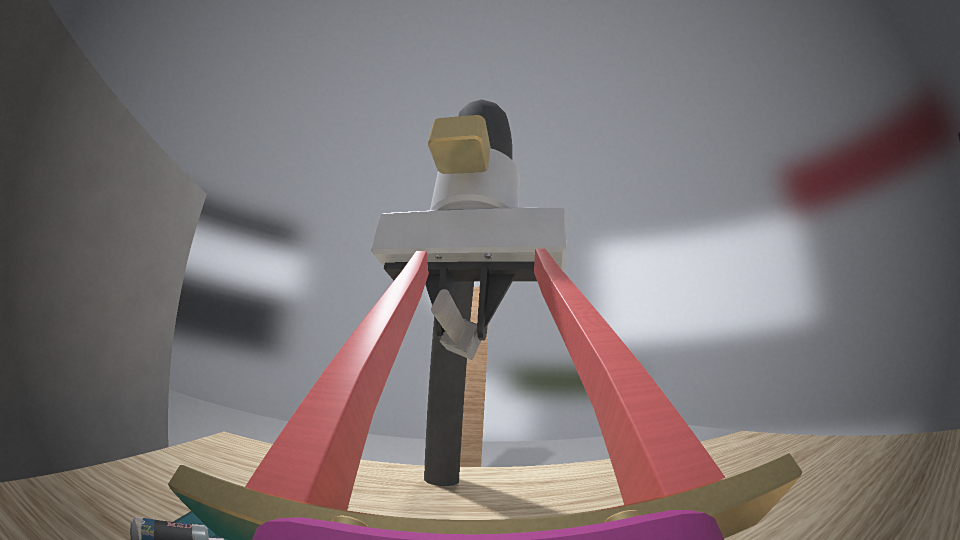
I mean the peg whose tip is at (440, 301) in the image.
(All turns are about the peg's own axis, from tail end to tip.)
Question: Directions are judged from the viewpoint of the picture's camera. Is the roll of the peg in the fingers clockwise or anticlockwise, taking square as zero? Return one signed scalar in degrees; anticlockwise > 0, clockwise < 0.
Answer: -20
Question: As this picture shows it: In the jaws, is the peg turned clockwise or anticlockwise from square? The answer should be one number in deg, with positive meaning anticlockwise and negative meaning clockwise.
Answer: -20
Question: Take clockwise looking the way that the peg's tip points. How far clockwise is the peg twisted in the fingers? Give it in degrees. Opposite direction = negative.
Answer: -20
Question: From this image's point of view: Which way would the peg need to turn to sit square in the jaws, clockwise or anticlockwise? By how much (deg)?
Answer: anticlockwise, 20°
